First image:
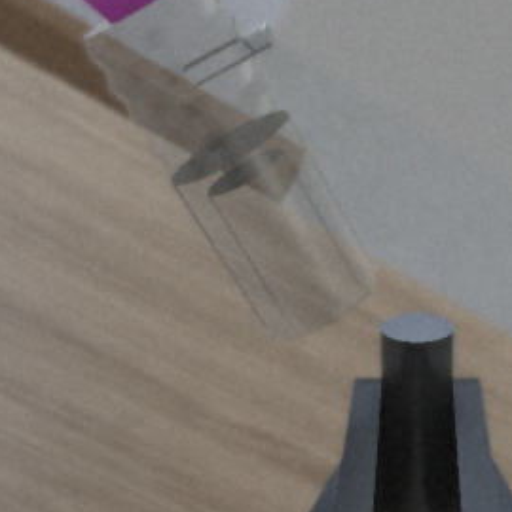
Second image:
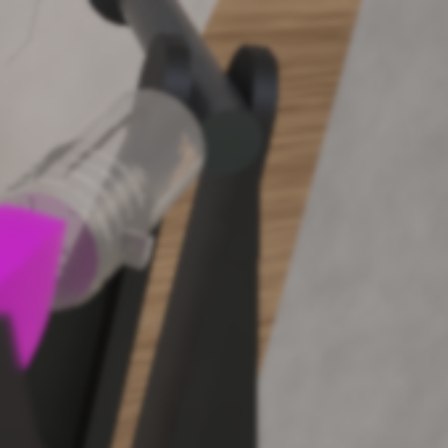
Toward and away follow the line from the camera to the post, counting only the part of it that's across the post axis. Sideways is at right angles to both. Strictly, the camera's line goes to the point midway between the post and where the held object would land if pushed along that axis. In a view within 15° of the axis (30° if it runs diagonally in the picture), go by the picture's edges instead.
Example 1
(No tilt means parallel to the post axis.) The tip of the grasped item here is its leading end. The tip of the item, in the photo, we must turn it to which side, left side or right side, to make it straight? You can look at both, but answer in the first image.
left

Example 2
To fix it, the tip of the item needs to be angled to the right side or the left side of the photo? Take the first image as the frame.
It needs to be angled to the left side.

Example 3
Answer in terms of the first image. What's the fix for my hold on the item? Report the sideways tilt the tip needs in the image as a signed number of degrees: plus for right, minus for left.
-27°

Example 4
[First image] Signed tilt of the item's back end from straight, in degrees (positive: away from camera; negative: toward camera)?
-3°

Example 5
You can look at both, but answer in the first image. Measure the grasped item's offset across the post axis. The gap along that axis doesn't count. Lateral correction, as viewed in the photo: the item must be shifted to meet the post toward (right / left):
Right

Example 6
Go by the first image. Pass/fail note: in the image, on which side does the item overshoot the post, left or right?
Left
